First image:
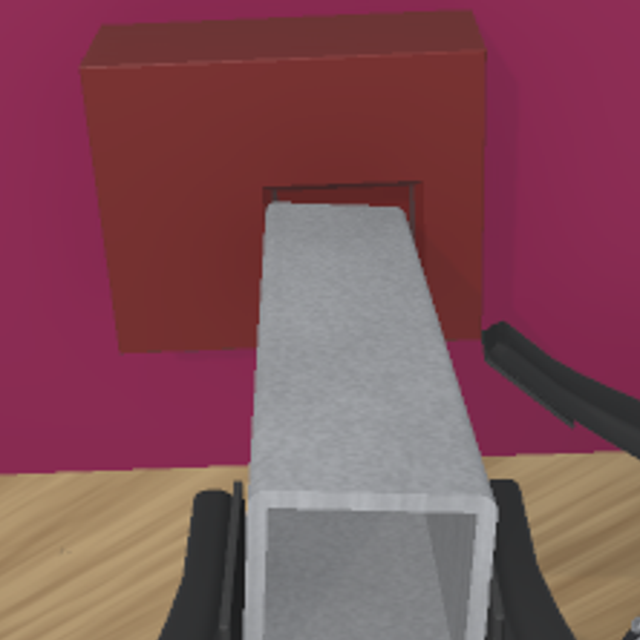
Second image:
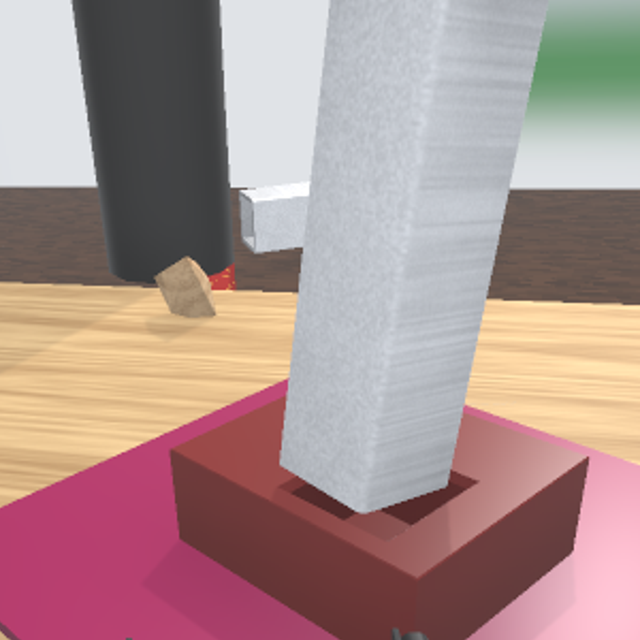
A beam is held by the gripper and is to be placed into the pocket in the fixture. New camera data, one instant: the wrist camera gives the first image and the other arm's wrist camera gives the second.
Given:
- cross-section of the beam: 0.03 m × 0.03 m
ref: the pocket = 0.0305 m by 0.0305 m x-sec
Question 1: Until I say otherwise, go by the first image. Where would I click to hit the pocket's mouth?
(345, 255)

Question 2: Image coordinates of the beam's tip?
(332, 270)

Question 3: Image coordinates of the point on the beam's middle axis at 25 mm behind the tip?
(337, 311)

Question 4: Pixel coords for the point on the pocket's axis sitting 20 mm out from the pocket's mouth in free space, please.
(347, 299)

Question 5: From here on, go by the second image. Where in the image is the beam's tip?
(362, 473)

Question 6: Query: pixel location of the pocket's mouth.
(377, 484)

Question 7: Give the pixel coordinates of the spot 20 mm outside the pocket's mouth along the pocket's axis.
(379, 410)

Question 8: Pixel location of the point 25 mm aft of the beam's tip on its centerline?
(378, 375)

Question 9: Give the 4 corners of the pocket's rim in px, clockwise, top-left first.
(288, 486), (370, 441), (467, 482), (386, 535)

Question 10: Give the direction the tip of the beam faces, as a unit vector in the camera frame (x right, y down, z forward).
[-0.08, 0.89, 0.45]

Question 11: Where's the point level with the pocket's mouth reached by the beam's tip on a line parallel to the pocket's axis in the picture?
(362, 483)

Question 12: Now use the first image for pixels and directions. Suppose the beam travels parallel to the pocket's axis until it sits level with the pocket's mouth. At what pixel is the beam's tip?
(332, 264)

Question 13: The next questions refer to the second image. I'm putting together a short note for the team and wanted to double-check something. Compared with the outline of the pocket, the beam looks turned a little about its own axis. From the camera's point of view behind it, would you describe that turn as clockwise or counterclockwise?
Clockwise

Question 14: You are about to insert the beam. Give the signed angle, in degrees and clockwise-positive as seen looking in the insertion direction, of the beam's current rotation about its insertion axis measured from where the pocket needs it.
+5°

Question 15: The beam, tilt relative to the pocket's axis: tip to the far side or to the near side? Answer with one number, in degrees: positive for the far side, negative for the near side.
-6

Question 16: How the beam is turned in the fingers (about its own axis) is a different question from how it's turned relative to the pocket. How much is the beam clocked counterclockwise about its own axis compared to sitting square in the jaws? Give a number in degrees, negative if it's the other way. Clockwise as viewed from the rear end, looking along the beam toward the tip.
-5

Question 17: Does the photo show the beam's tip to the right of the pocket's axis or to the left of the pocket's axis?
left

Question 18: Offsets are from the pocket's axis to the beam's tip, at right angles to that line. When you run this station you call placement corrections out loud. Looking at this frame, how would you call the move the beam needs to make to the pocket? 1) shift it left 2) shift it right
2

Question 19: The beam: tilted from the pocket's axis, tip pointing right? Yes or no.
no

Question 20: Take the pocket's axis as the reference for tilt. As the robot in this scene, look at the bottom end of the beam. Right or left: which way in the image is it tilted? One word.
left

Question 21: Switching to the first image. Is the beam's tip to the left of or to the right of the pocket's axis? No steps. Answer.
left

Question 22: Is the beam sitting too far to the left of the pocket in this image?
Yes
